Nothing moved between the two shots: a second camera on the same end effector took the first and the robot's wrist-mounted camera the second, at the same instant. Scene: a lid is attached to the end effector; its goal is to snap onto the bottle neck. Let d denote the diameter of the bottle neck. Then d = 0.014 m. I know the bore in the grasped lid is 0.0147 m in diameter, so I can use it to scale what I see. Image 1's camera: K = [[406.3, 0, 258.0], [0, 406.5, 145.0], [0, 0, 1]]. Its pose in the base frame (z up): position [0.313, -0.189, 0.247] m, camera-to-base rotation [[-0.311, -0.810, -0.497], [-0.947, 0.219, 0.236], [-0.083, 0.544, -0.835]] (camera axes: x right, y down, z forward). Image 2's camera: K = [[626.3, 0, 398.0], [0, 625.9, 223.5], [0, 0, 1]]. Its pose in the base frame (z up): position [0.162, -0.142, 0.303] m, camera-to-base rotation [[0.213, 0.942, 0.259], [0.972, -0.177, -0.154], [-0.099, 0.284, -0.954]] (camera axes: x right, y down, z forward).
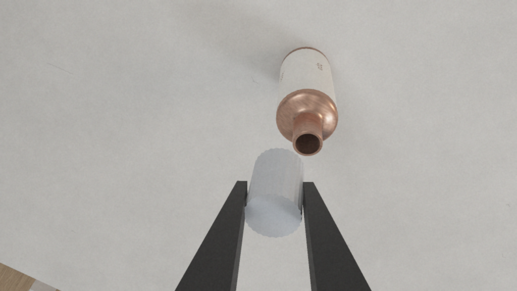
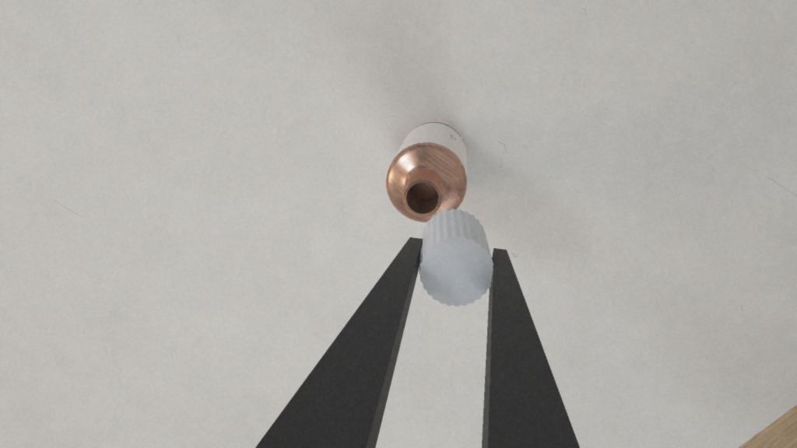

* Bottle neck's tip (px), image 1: [307, 144]
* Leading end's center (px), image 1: [279, 168]
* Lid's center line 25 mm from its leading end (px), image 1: [273, 210]
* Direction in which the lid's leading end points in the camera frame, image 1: [0.13, -0.54, 0.83]
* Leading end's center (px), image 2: [453, 240]
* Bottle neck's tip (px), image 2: [422, 198]
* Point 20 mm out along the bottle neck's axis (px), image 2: [418, 213]
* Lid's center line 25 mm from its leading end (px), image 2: [456, 268]
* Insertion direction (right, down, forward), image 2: [0.10, -0.28, 0.95]
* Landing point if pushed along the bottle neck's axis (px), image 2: [454, 216]
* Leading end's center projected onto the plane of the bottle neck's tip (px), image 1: [281, 133]
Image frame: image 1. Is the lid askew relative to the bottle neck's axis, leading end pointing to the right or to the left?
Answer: Right
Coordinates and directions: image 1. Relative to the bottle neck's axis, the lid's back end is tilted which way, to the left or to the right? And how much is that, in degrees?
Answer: Left, 3°
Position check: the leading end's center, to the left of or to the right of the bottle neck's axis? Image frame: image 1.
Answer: Left
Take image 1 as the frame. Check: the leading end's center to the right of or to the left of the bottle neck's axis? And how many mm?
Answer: Left, 12 mm
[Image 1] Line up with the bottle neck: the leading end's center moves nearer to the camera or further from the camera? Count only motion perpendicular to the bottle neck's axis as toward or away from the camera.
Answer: Further
